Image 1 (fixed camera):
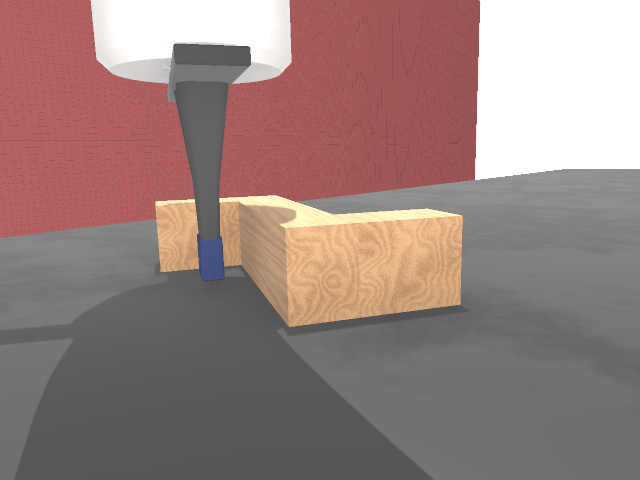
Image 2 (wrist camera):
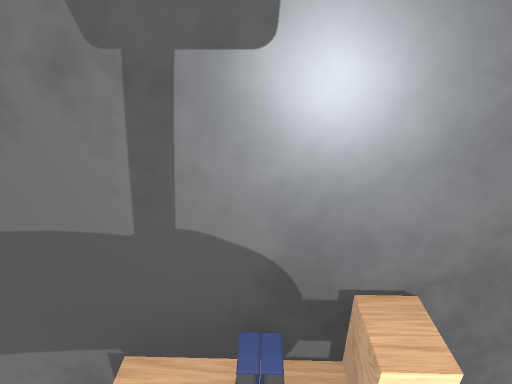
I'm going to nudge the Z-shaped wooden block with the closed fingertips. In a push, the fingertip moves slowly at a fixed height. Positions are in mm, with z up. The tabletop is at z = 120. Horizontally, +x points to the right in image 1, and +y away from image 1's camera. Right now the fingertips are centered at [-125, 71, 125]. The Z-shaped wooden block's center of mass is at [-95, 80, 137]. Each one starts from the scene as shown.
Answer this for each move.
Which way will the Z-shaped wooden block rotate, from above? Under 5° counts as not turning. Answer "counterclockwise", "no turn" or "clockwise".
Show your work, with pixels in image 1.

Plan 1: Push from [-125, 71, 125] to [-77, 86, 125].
Center of mass: [280, 243]
Path: [211, 276] to [322, 265]
The line of the push goes through the center of mass.
That leaves almost no lever to turn it.
Answer: no turn

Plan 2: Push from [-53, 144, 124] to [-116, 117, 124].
Center of mass: [280, 243]
Path: [361, 242] to [248, 254]
Looking along the push, its line passes 42 mm right of the center of mass.
Pushing on the right turns it counterclockwise.
Answer: counterclockwise

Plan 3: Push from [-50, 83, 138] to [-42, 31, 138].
Center of mass: [280, 243]
Path: [379, 237] to [418, 261]
Looking along the push, its line passes 45 mm left of the center of mass.
Pushing on the left turns it clockwise.
Answer: clockwise
